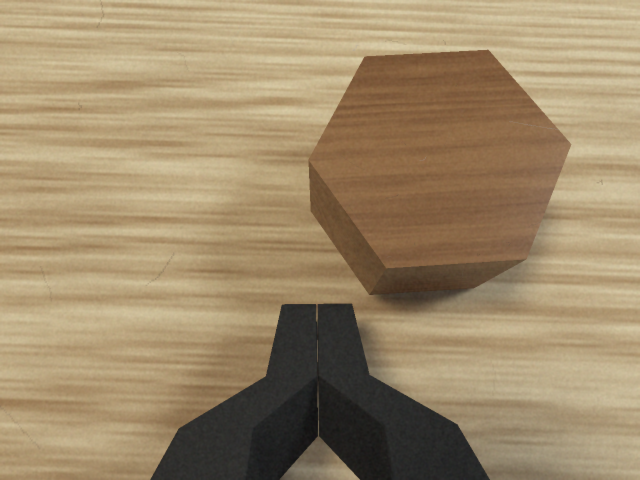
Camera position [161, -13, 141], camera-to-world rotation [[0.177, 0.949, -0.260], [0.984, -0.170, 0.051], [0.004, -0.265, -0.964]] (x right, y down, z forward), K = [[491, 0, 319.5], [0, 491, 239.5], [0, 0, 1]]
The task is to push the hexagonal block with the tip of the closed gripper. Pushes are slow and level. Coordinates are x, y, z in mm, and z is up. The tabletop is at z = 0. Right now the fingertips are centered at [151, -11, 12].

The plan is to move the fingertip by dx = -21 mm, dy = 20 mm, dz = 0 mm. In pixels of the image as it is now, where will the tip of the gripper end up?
[374, 243]

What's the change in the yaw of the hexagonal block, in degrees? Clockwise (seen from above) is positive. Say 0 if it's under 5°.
0

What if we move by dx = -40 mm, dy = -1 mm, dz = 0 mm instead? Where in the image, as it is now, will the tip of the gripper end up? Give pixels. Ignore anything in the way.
[288, 191]

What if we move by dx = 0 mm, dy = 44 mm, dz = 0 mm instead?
[481, 304]

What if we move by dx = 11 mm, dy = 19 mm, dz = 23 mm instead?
[415, 359]

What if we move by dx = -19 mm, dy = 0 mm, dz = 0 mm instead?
[305, 264]

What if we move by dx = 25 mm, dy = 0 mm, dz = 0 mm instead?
[335, 437]
